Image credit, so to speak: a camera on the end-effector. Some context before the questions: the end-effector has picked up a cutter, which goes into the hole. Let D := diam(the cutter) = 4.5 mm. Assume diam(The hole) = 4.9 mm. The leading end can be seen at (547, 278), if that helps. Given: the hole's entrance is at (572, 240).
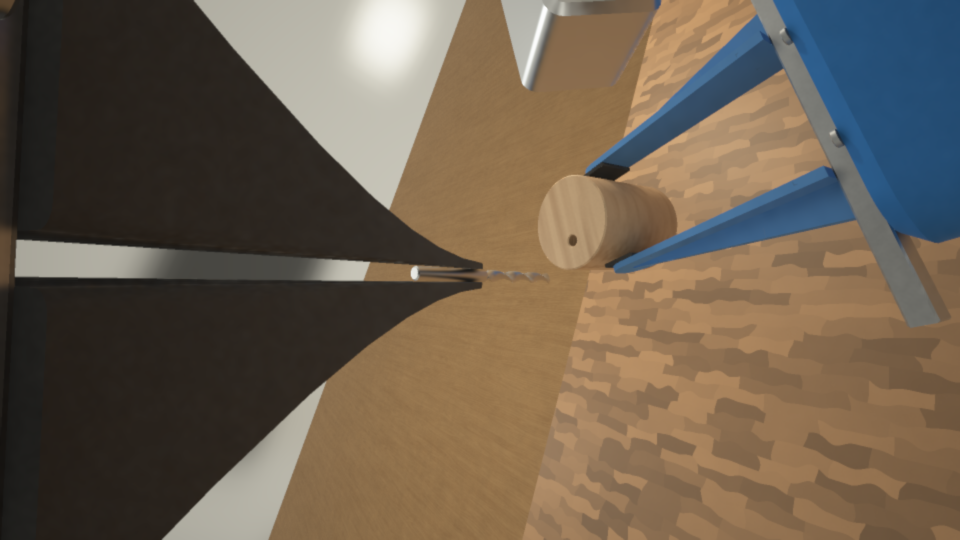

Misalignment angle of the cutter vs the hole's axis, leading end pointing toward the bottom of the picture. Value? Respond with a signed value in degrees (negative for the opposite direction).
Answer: 2
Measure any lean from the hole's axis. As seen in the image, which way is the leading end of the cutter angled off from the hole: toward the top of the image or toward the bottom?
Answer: bottom
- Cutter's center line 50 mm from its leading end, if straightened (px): (440, 279)
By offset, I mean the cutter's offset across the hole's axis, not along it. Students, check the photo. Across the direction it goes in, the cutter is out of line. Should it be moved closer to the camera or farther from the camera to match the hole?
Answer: Closer
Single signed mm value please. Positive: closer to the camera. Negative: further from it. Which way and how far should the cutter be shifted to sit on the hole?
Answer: 2.4
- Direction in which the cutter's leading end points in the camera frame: [0.72, 0.04, 0.69]
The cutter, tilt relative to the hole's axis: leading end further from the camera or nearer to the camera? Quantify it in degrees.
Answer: Further, 10°
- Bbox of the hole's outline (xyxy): [568, 234, 576, 246]
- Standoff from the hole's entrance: 11.4 mm
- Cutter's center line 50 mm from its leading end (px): (455, 274)
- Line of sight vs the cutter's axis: 37°
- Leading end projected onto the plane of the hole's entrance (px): (567, 277)
